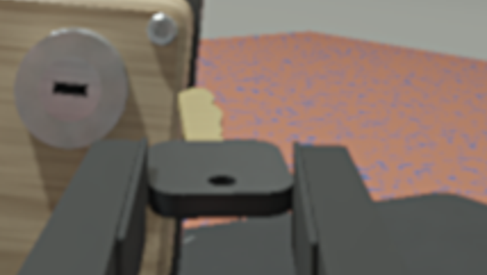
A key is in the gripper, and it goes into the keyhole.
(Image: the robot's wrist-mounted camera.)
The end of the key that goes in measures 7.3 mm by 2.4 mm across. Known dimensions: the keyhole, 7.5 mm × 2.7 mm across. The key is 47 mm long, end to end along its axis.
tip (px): [198, 95]
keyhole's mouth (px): [70, 89]
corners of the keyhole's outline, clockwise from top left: [53, 81], [88, 84], [87, 97], [52, 93]
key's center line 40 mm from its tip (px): [219, 184]
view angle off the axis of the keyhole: 13°

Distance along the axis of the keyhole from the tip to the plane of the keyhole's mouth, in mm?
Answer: Hard to tell when looking along the axis: roughly 17 to 40 mm. A side view would help.
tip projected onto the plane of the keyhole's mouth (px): [203, 67]
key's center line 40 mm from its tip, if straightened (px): [187, 146]

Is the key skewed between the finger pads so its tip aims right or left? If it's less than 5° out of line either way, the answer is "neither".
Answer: left

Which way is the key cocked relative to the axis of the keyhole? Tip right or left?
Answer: left

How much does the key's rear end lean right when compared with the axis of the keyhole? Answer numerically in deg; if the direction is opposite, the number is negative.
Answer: 6

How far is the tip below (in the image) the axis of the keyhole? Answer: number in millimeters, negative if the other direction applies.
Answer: -4.5

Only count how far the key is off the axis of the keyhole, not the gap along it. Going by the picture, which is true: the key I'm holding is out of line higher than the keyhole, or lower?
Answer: higher

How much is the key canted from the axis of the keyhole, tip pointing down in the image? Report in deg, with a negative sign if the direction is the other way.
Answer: -7

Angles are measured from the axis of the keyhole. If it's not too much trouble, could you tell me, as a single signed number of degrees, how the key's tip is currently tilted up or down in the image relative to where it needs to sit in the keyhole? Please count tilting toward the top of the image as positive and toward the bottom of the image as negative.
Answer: +7°
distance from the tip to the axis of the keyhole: 28.7 mm
